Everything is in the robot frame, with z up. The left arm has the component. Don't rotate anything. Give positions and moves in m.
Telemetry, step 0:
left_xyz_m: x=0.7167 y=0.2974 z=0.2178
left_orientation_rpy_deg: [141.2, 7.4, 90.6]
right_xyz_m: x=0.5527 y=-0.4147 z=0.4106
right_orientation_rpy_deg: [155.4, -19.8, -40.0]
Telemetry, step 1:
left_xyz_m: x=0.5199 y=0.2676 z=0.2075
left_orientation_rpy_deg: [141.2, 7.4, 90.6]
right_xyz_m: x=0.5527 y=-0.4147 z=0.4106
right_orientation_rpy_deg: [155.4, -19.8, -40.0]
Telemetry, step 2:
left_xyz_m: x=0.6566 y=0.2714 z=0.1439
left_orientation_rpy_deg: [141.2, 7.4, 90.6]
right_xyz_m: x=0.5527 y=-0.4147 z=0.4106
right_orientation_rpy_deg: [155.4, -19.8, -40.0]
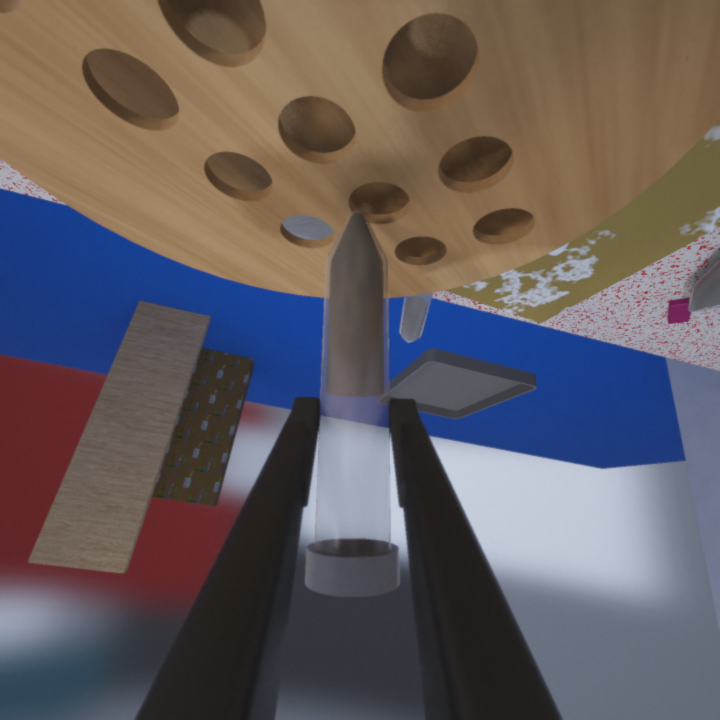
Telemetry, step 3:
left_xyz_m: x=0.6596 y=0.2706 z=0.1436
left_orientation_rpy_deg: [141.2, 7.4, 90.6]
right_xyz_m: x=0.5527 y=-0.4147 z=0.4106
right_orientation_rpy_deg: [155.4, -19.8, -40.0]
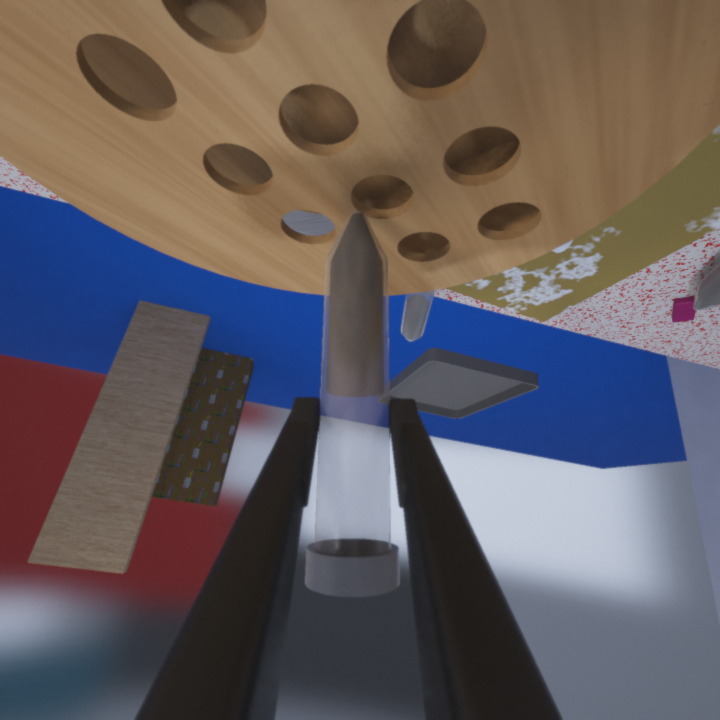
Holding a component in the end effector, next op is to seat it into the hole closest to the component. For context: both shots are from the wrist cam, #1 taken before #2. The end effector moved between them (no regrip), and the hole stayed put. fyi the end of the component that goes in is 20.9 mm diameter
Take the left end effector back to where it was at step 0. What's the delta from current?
x=0.0571 y=0.0268 z=0.0742

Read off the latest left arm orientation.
[141.2, 7.4, 90.6]
